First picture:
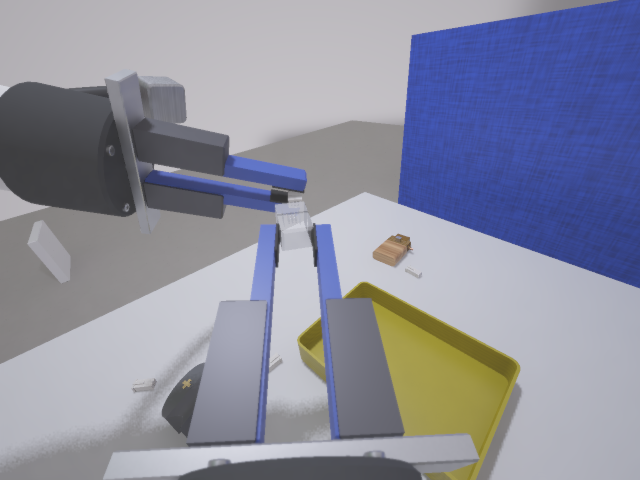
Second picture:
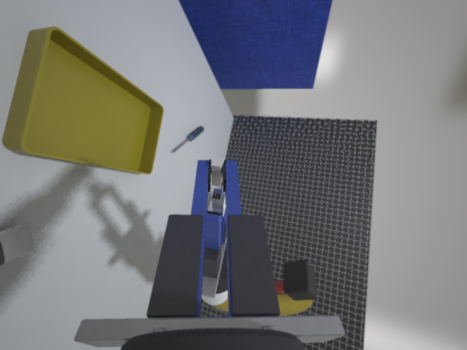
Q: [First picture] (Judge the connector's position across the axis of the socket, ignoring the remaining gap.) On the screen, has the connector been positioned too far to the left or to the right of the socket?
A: It has been positioned too far to the right.

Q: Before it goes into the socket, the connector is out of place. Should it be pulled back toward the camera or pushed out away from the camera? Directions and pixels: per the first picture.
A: Pulled back

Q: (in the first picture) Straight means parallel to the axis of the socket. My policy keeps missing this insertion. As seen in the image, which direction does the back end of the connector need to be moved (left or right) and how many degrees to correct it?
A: Left, 10 degrees

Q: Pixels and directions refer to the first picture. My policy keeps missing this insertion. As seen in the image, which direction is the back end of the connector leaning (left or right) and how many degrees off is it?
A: Right, 10 degrees

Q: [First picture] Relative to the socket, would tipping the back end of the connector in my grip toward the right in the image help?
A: No
